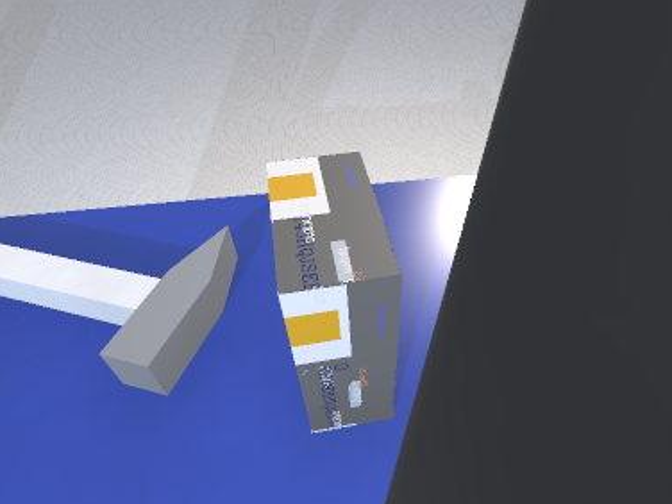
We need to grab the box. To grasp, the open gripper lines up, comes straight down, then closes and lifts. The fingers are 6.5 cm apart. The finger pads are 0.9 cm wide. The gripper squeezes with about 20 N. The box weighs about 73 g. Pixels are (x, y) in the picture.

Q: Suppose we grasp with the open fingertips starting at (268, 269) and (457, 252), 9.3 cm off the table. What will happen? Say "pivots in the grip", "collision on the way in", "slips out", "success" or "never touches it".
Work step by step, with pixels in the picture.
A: Way in: clear.
The fingers overlap it by 0.5 cm from their tips.
Width at the pads: 4.0 cm
Once gripped, the pads press on it about 5° from head-on.
Weight: about 73 g
Center of mass: (334, 299), 2.4 cm horizontally from the middle of where it's gripped
The pads can hold that.
Answer: success
